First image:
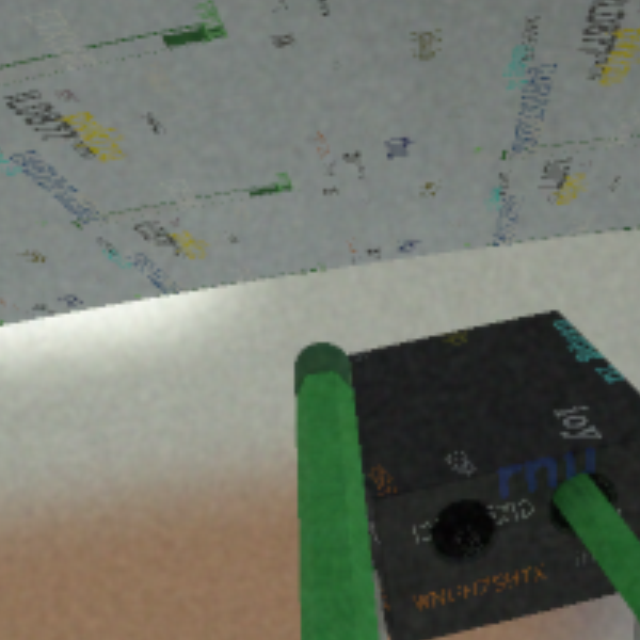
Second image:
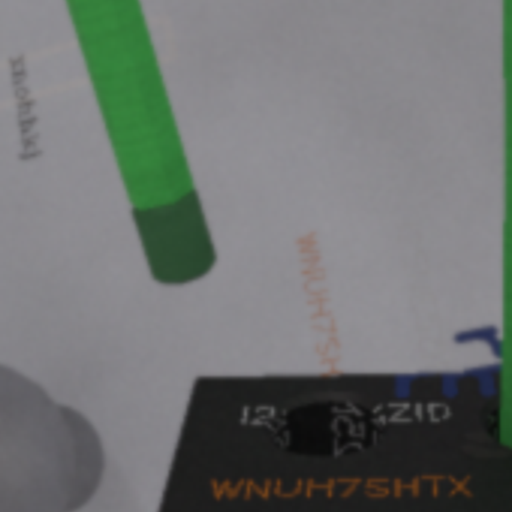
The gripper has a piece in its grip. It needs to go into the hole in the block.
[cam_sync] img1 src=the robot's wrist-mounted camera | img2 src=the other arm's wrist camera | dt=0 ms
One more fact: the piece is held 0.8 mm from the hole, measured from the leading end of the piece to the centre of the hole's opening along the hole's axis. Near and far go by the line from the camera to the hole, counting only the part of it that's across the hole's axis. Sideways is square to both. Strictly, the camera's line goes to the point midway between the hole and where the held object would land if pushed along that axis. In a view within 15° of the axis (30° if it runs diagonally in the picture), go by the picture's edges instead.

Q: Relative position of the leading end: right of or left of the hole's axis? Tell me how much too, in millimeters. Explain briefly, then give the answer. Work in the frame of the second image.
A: Leading end at (186, 272), hole at (327, 422)
Gap along the axis ≈ 0.8 mm
Pushed straight in, it lands at (186, 278)
Its miss has a component of 125.6 px left
Scale that way ≈ 7.84 px/mm
Offset = 125.6 / 7.84 = 16.0 mm
Answer: left, 16.0 mm

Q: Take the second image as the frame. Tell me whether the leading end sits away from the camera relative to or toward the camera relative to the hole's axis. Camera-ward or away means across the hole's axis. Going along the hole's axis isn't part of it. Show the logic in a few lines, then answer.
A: The second image: leading end at (186, 272), hole at (327, 422)
The first image: leading end at (322, 365), hole at (464, 532)
Let g be the gap along the axis, d the offset away from the second image's camera, and s the offset to the right in the second image
s ≈ -16.0 mm
In the second image it looks 22.4 mm out along the axis: 0.86 g + 0.51 d + 0.03 s = 22.4
In the first image it looks -37.3 mm out along the axis: 0.57 g - 0.8 d + 0.18 s = -37.3
Solving: g = 0.8 mm, d = 43.6 mm
Answer: away
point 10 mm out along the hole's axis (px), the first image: (480, 559)
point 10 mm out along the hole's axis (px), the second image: (322, 343)
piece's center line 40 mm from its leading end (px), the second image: (104, 6)
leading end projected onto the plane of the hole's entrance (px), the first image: (321, 363)
